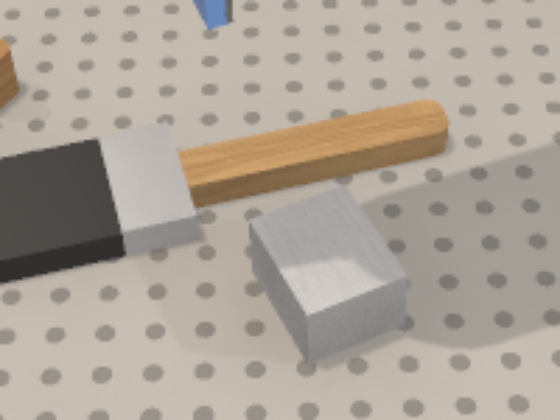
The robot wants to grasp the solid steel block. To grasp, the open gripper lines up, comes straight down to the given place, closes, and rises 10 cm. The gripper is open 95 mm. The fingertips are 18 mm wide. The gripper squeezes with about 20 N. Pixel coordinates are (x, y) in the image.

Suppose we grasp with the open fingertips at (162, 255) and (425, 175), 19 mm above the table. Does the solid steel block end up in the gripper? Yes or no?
Yes
